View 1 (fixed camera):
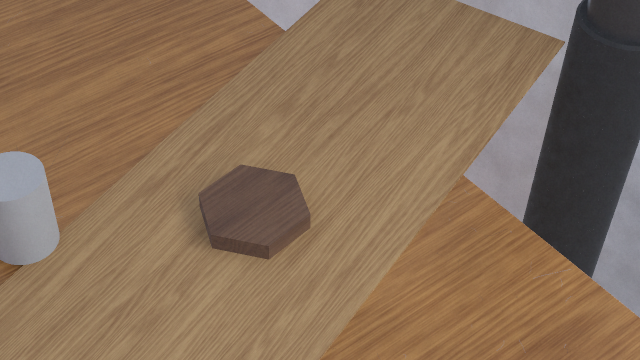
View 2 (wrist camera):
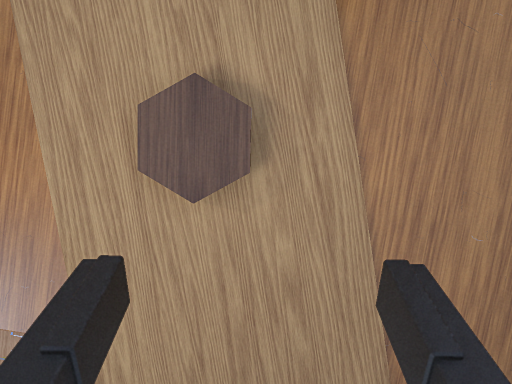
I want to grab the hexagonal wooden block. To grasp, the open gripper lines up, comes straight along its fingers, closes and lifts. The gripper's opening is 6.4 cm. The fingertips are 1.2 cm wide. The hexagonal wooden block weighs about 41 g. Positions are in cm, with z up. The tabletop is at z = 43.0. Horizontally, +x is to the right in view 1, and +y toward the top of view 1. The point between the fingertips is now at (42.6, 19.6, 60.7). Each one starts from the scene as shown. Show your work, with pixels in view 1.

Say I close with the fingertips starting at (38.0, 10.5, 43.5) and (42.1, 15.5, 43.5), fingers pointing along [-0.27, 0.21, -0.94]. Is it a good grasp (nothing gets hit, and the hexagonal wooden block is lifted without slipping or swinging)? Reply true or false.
Open fingertips: (188, 243) and (248, 194)
Their height above the table: 0.5 cm
Way in: a finger hits the hexagonal wooden block at (263, 188).
Answer: false

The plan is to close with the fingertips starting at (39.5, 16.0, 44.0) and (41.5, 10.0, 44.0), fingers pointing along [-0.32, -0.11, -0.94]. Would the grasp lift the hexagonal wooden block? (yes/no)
Open fingertips: (214, 184) and (236, 246)
Their height above the table: 1.0 cm
Way in: a finger hits the hexagonal wooden block at (250, 242).
Answer: no
